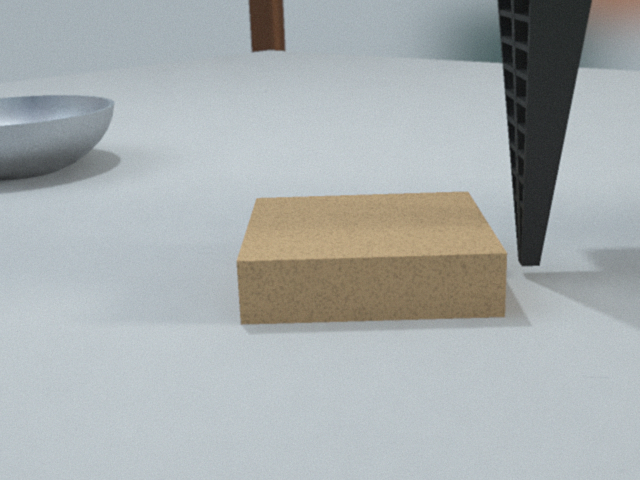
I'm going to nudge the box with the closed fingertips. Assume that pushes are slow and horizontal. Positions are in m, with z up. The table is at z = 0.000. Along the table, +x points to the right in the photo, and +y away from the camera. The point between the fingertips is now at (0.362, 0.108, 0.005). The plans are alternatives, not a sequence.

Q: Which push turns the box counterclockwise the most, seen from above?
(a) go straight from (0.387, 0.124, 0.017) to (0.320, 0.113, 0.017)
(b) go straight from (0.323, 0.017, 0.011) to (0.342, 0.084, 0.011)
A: (b)

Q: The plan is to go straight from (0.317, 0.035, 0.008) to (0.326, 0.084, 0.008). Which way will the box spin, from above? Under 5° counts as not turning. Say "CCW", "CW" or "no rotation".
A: CCW

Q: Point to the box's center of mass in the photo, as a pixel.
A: (366, 250)

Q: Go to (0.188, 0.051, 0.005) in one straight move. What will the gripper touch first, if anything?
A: The box

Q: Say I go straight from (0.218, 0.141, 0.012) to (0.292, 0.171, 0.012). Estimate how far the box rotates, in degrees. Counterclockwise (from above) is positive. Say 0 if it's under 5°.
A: -36

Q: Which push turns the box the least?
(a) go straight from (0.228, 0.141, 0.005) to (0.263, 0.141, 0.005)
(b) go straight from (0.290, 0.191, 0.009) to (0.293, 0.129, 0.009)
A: (b)

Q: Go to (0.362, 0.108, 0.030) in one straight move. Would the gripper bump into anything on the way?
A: No

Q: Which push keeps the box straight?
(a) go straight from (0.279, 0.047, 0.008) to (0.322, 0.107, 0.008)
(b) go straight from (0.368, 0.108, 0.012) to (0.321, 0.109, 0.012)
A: (b)

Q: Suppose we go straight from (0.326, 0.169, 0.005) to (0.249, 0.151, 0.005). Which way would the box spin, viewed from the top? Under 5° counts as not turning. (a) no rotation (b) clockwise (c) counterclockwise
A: c
